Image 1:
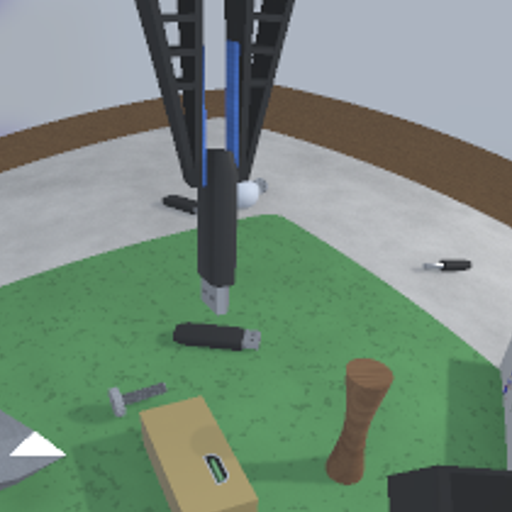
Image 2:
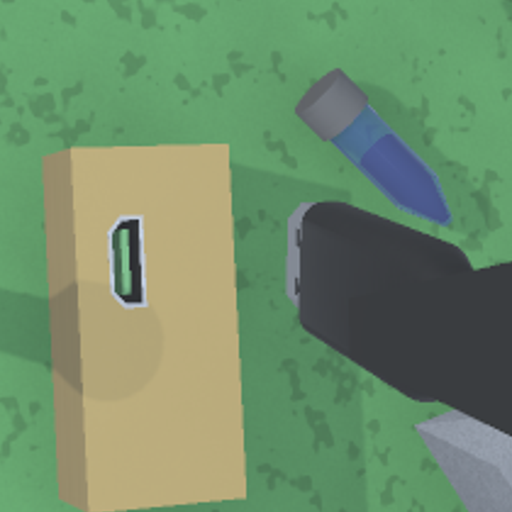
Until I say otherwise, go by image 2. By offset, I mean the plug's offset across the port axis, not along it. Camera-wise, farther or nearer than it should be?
Farther
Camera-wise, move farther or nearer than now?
Nearer
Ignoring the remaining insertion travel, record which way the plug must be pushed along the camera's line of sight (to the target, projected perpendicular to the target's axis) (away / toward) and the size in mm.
Toward, 1 mm
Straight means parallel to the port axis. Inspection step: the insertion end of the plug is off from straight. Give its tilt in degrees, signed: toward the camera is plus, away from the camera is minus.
-4.8°
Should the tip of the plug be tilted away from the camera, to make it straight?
No
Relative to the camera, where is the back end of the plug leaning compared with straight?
Toward the camera
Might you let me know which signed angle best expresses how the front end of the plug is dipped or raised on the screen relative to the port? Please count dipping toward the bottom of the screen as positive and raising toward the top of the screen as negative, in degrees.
-10.3°
